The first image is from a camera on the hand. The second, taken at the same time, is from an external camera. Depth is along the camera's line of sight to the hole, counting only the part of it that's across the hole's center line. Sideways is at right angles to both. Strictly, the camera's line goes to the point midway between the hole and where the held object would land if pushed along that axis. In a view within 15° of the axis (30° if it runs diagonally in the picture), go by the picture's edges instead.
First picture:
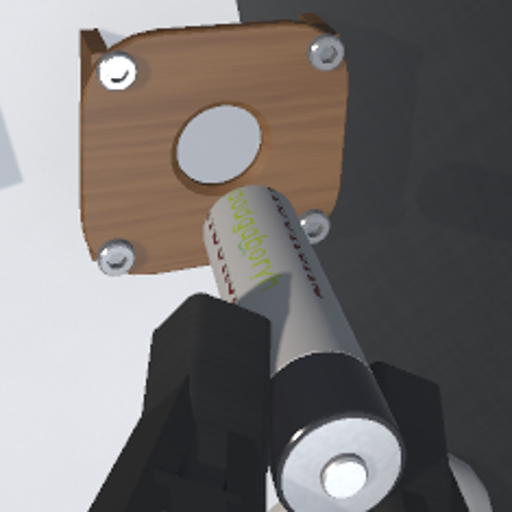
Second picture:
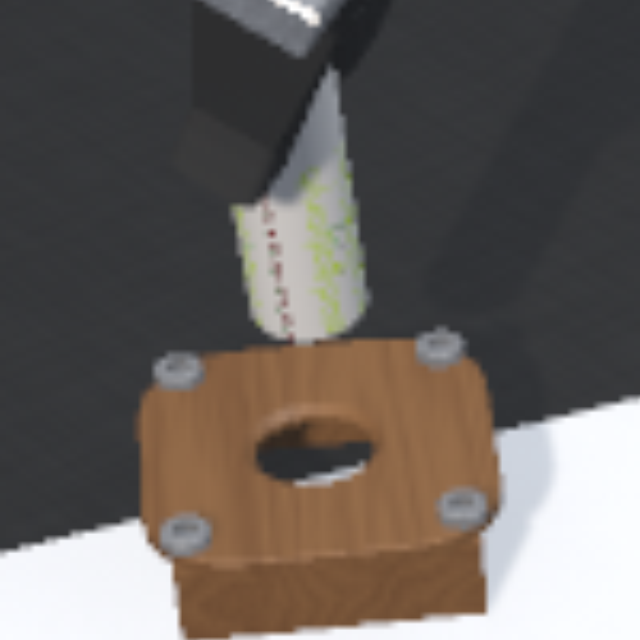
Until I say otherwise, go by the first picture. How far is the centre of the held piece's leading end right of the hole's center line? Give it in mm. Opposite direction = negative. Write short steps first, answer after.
Tip at (249, 227), hole at (222, 149)
Gap along the axis ≈ 22.4 mm
Pushed straight in, it lands at (208, 158)
Its miss has a component of 16.6 px left
Scale that way ≈ 5.93 px/mm
Offset = 16.6 / 5.93 = 2.8 mm
=> -2.8

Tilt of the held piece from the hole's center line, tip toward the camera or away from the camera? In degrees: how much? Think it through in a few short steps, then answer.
Tip at (249, 227)
50 mm back along its center line: (342, 470)
If it were straight, that would be at (398, 474)
The difference has a component of 32.1 px toward the camera
At about 6.52 px/mm, that's 32.1 / 6.52 = 4.9 mm
Its back end leans asin(4.9 / 50) = 6° that way, so its tip points away from the camera
=> Away, 6°

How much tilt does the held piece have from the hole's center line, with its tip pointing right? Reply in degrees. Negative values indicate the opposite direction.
5
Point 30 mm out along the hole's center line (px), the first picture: (282, 243)
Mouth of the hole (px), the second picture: (313, 443)
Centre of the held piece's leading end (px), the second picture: (309, 305)
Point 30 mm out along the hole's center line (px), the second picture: (291, 243)
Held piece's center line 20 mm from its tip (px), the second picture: (289, 177)
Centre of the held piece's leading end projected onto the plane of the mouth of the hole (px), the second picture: (325, 453)

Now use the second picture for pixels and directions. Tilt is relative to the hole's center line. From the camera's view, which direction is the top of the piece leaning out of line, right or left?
Left
